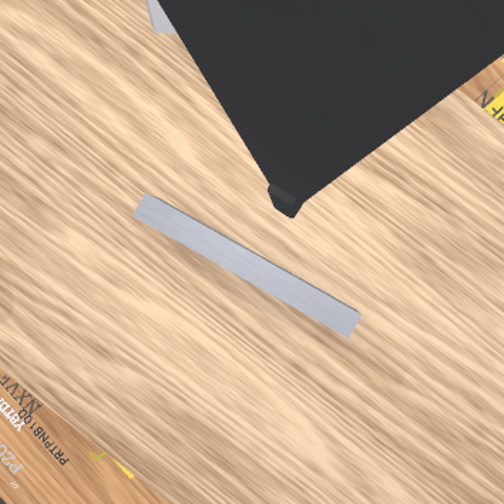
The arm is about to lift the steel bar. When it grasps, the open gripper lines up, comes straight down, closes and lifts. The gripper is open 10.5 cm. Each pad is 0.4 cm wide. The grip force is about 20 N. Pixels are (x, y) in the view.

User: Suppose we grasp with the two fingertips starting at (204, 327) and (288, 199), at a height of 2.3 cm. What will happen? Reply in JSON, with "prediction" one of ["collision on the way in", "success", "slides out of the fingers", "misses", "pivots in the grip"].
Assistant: {"prediction": "success"}
